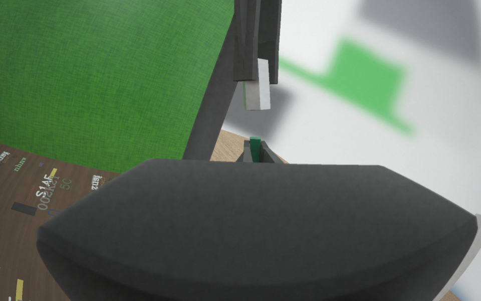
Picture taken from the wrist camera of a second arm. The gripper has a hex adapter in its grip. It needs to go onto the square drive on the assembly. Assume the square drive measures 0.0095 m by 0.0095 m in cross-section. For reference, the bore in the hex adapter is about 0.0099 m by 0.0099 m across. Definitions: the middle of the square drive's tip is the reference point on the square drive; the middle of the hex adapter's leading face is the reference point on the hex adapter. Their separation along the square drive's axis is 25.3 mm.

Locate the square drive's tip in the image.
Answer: [255, 137]
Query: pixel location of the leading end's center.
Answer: [256, 109]
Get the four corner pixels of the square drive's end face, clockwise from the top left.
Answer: [249, 136], [260, 137], [261, 139], [250, 138]
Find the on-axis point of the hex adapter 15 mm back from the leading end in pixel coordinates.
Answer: [256, 91]
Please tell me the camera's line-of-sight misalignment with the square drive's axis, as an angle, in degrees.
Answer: 78
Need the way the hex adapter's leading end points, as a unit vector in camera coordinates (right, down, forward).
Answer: [0.05, 0.96, 0.27]
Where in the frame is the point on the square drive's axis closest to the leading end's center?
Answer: [256, 109]
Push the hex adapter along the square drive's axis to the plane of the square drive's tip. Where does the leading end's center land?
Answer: [255, 140]
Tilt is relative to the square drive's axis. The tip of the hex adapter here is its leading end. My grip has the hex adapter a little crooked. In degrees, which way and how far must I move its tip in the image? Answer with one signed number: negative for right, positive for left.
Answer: 5°
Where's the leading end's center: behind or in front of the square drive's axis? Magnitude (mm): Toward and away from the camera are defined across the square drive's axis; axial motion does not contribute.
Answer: Unclear from this view: probably between 17.0 mm in front and 2.0 mm behind. A closer look or another angle would help.
